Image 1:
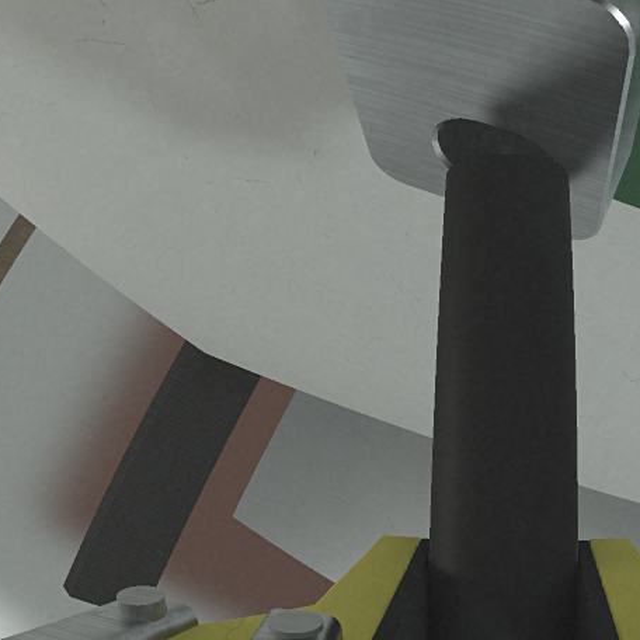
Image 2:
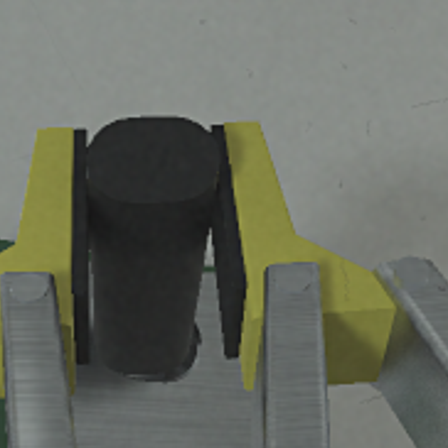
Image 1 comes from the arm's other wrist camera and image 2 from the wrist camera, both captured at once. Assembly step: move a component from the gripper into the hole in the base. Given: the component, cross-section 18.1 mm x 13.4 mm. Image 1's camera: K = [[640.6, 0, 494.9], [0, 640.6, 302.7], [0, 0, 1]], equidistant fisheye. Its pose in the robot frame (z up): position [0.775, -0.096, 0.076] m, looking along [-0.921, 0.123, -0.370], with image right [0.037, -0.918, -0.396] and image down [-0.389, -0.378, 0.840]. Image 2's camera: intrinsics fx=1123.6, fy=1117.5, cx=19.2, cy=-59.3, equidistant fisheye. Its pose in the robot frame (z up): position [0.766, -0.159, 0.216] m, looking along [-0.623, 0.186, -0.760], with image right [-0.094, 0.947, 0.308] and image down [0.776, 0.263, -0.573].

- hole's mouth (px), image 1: (496, 162)
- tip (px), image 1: (507, 180)
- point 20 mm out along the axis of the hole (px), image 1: (439, 269)
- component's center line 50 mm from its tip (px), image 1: (503, 538)
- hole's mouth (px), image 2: (151, 339)
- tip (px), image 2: (142, 341)
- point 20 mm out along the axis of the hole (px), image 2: (196, 308)
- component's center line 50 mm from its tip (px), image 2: (149, 230)
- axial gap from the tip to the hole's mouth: 3.6 mm
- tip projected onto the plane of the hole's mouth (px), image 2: (135, 346)
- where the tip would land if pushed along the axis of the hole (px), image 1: (516, 162)
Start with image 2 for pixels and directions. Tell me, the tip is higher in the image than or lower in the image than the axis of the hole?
lower
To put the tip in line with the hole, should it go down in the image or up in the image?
up
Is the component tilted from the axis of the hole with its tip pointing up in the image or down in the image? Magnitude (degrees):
down, 3.5 deg
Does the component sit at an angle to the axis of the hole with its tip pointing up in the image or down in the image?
down
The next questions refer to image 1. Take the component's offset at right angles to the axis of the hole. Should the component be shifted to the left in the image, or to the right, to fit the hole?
It should be shifted to the left.
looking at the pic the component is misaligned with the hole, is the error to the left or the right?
to the right
